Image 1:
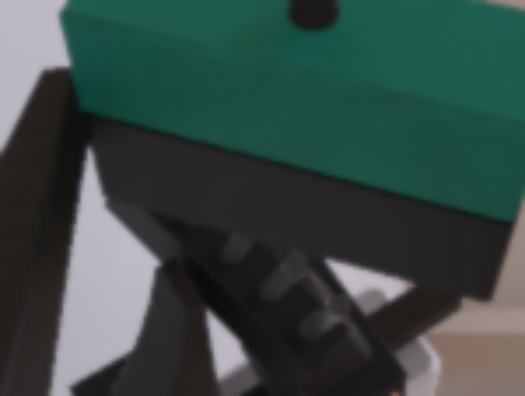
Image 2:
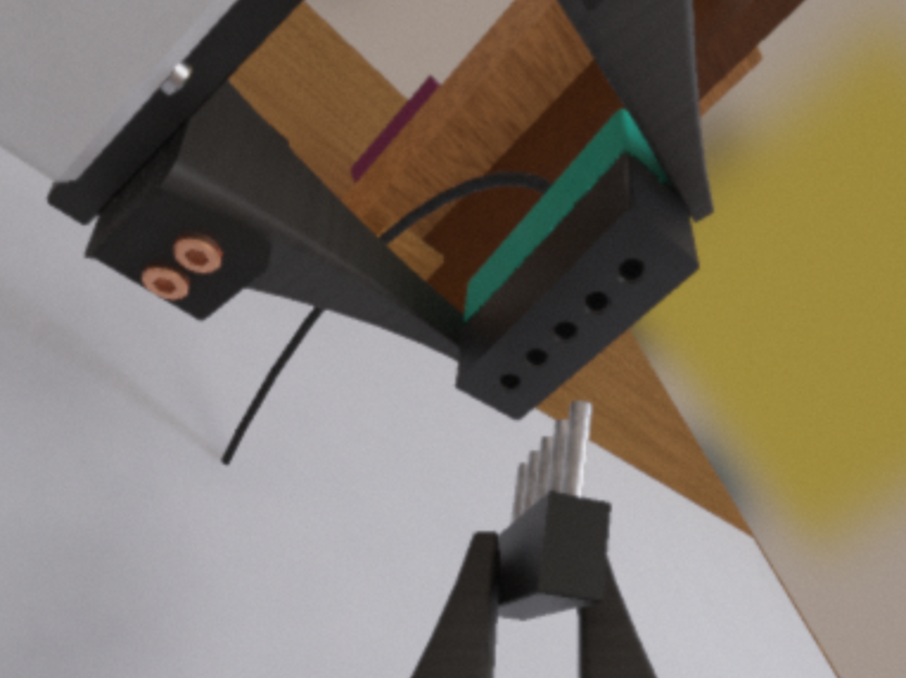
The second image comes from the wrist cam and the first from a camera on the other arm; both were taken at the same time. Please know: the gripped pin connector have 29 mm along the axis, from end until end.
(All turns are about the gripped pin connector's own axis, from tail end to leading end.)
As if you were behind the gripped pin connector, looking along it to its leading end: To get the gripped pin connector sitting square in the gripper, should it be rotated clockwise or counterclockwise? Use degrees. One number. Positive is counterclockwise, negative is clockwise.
17
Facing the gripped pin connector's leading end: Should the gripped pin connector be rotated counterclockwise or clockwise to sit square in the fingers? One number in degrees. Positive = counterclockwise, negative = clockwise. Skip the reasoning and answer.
-17
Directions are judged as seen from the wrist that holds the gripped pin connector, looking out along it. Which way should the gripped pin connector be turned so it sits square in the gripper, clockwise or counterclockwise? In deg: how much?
Counterclockwise, 17°
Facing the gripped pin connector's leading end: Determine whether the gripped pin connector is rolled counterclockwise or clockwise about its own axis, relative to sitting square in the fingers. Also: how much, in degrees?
Counterclockwise, 17°
